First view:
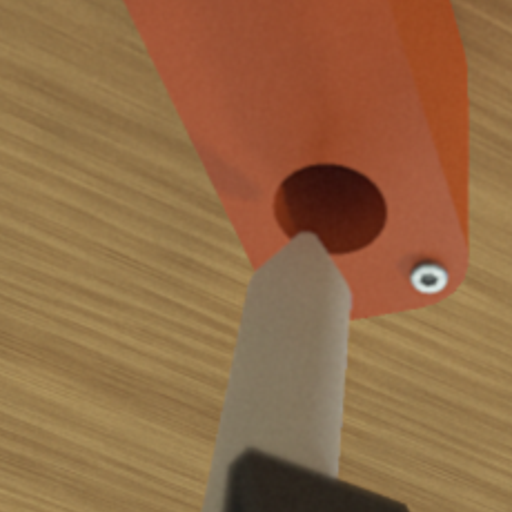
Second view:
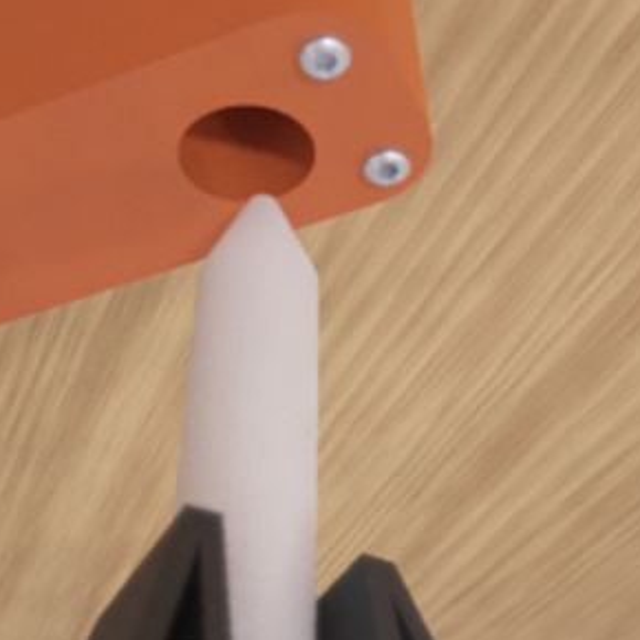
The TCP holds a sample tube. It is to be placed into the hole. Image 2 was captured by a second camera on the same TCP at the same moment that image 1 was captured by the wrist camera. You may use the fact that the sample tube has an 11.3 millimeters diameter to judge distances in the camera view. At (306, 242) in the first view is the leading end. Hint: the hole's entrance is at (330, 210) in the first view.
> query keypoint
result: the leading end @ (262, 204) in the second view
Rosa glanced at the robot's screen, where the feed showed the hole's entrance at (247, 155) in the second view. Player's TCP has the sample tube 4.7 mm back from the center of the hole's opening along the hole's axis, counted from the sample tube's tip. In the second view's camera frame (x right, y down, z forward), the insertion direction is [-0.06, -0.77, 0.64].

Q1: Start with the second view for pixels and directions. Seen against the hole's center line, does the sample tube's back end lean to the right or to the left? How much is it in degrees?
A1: 3° left

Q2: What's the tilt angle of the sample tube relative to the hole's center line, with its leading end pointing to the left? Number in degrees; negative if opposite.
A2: -3

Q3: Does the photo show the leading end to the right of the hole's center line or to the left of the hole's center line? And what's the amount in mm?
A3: 1 mm right

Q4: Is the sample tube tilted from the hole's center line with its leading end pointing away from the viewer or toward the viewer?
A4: Away

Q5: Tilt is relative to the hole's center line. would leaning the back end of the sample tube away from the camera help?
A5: yes

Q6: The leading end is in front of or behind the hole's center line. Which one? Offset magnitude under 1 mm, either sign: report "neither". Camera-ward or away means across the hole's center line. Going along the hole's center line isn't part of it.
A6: Behind

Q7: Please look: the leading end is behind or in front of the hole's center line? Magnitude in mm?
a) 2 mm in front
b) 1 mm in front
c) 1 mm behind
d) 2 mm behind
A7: d
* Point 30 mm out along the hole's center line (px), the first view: (299, 398)
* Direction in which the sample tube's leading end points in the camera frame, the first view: [0.04, -0.59, 0.81]
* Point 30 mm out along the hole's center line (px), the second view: (249, 412)
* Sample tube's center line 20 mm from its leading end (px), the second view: (253, 370)
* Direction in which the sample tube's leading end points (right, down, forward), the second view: [0.00, -0.75, 0.66]
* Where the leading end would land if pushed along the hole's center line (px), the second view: (261, 170)
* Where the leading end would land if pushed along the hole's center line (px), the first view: (311, 217)

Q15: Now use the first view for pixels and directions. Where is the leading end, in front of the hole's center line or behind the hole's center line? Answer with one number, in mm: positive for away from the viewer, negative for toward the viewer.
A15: 2

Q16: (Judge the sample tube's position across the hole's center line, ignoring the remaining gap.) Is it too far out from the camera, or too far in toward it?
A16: Too far out from the camera, 2 mm.
